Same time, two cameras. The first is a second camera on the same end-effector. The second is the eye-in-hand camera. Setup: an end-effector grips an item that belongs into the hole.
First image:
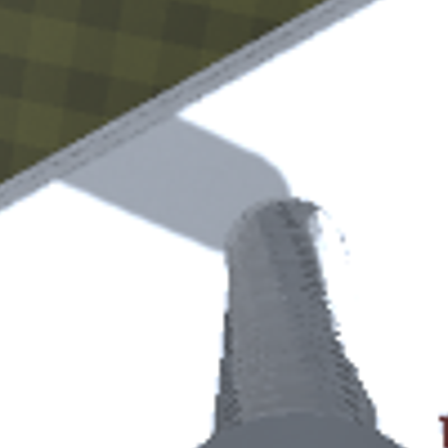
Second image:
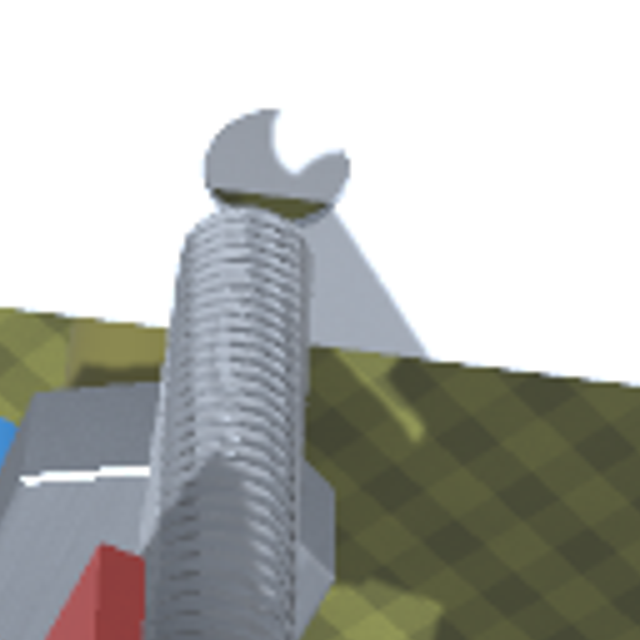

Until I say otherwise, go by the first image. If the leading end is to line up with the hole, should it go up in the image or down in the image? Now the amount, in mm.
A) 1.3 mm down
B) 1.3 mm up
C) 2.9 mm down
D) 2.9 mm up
C

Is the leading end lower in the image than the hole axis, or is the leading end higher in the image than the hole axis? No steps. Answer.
Higher

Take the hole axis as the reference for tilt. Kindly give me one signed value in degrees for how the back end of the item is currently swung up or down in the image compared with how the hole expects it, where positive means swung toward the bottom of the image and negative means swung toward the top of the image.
+2°

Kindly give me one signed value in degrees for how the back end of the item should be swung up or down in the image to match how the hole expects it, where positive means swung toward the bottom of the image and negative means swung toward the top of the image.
-2°

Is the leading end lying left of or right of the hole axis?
Right

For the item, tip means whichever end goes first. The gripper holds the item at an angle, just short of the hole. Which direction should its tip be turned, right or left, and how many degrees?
Right, 3 degrees

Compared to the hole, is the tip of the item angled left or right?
Left.
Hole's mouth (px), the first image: x=284, y=256
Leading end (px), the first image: x=288, y=255
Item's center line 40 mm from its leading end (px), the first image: x=293, y=400
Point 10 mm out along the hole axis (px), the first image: x=280, y=279
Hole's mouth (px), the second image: x=276, y=171
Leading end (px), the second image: x=245, y=260
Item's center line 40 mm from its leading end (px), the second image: x=219, y=536
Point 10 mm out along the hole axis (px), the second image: x=274, y=232
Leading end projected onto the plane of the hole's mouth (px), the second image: x=248, y=187
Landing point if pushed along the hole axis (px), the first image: x=293, y=230

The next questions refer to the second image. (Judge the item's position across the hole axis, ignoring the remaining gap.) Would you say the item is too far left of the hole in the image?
Yes
